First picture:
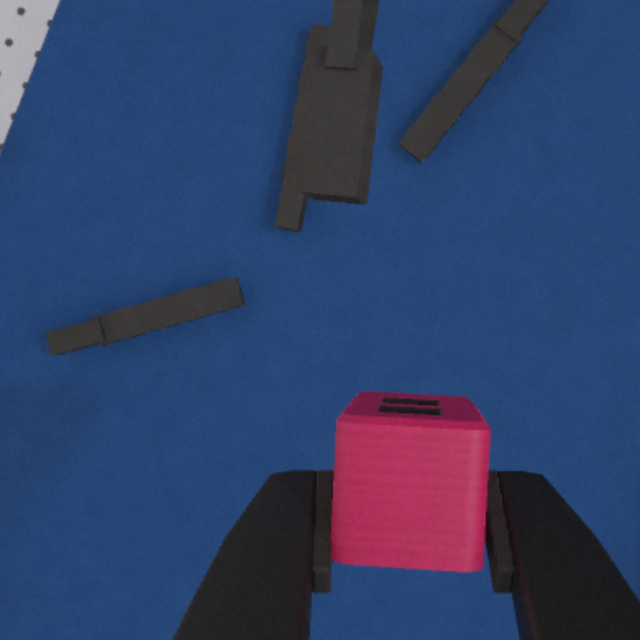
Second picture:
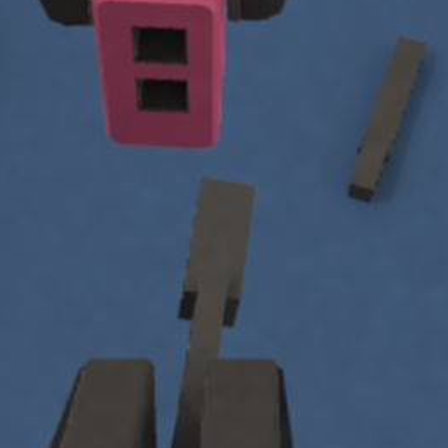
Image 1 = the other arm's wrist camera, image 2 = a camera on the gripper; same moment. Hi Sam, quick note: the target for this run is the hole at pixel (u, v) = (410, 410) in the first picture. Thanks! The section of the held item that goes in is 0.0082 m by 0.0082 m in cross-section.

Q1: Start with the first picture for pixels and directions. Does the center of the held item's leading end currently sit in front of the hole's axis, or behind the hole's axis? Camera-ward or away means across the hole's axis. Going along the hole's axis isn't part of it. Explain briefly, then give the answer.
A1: The first picture: tip at [333, 198], hole at [410, 410]
The second picture: tip at [225, 196], hole at [159, 46]
Let g be the gap along the axis, d the offset away from the first picture's camera, and s the offset to the right in the first picture
s ≈ -12.4 mm
In the first picture it looks 29.3 mm out along the axis: 0.99 g + 0.1 d + 0.01 s = 29.3
In the second picture it looks 21.3 mm out along the axis: 0.75 g + 0.65 d + 0.11 s = 21.3
Solving: g = 29.7 mm, d = 0.6 mm
Answer: behind
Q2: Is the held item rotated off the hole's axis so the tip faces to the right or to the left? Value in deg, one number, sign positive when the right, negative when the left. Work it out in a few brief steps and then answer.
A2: Tip at [333, 198]
20 mm back along its center line: [350, 56]
If it were straight, that would be at [340, 56]
The difference has a component of 9.5 px to the right
At about 7.09 px/mm, that's 9.5 / 7.09 = 1.3 mm
Its tail end leans asin(1.3 / 20) = 4° that way, so its tip points to the left
Answer: -4
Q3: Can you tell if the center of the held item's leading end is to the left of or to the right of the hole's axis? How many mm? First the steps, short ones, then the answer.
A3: Tip at [333, 198], hole at [410, 410]
Gap along the axis ≈ 29.5 mm
Pushed straight in, it lands at [323, 405]
Its miss has a component of 87.0 px to the left
Scale that way ≈ 7.01 px/mm
Offset = 87.0 / 7.01 = 12.4 mm
Answer: 12.4 mm left
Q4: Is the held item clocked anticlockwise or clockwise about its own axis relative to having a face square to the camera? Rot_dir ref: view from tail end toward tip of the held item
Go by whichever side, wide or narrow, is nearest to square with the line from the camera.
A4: clockwise
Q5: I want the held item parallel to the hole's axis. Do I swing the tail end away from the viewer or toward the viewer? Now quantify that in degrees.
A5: 1 degree away
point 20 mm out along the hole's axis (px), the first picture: [417, 269]
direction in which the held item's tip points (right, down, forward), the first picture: [-0.12, 0.99, 0.05]
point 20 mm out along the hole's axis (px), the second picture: [148, 142]
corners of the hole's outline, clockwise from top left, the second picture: [133, 27], [184, 30], [185, 63], [135, 61]
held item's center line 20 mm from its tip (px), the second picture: [208, 309]
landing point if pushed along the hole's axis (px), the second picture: [234, 50]
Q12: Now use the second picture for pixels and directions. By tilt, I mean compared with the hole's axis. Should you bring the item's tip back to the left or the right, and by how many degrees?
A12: The left, 4°
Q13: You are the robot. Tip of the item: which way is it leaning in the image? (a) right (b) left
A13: a
